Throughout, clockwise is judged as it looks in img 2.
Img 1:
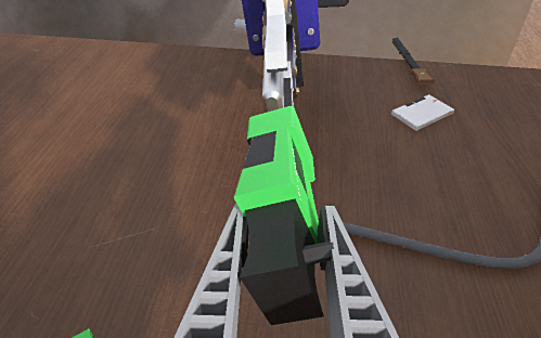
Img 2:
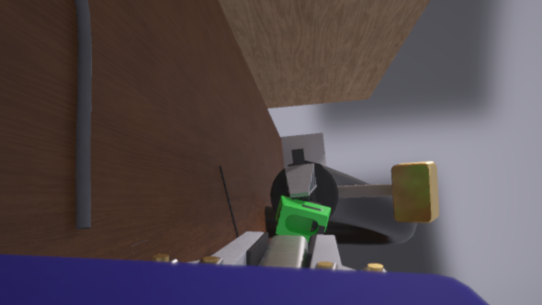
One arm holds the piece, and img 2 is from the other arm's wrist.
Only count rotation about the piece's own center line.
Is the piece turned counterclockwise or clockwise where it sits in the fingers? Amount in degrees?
21° clockwise
